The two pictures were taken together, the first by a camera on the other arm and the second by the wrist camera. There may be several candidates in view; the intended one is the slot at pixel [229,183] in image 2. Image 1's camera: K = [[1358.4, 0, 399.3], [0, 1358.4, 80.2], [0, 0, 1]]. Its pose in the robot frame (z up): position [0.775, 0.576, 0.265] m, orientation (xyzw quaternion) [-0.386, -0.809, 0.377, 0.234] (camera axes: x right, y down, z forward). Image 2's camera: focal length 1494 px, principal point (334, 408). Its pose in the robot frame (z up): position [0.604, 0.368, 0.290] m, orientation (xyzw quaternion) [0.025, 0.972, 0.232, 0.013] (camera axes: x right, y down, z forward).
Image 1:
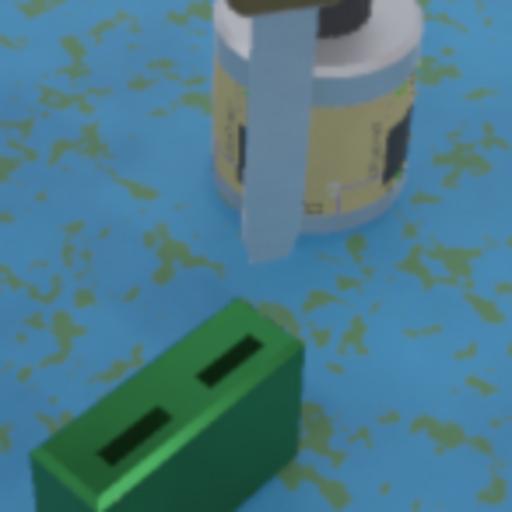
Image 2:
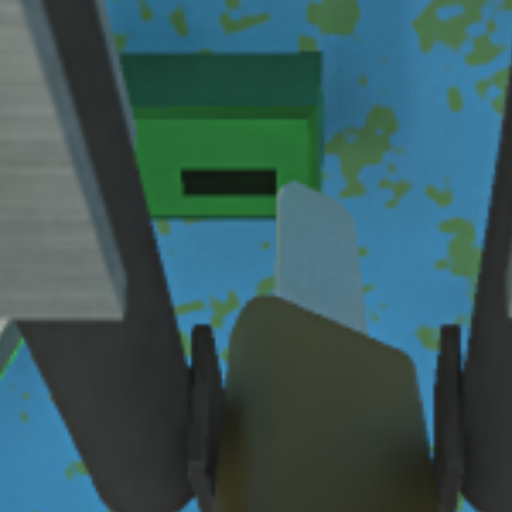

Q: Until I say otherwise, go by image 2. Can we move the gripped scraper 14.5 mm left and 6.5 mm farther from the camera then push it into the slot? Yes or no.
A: No. Swing the gripped scraper's back end 2 degrees left, pivoting on its leading end. Twist it 26 degrees counterclockwise, as seen from its back end. Then make that move, and push it straight in.
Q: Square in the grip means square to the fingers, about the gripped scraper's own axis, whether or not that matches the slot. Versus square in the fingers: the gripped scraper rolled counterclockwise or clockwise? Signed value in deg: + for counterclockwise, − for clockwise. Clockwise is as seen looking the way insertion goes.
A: -26
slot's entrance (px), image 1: (230, 360)
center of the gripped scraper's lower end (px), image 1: (270, 259)
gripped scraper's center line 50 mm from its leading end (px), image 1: (281, 66)
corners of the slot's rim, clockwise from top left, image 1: (193, 376), (249, 333), (265, 345), (210, 389)
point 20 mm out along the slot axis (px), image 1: (231, 295)
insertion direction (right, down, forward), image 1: [-0.09, 0.79, 0.61]
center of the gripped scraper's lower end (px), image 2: (315, 192)
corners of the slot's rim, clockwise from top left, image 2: (181, 169), (276, 169), (276, 196), (182, 197)
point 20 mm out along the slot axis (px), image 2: (219, 222)
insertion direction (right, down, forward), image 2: [0.01, -0.45, 0.89]
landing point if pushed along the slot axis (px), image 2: (317, 162)
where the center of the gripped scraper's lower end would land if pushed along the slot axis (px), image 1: (267, 312)
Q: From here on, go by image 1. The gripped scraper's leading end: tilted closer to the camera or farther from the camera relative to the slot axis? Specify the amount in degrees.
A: closer, 2 degrees
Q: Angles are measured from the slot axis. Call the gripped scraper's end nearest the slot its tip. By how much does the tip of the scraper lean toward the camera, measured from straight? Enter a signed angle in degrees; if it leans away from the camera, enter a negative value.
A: 2°
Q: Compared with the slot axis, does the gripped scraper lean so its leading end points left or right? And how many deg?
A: left, 1 degree
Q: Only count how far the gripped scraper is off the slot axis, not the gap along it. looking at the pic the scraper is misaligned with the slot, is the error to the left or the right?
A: to the right
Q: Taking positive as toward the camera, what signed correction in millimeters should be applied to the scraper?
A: +13.9 mm
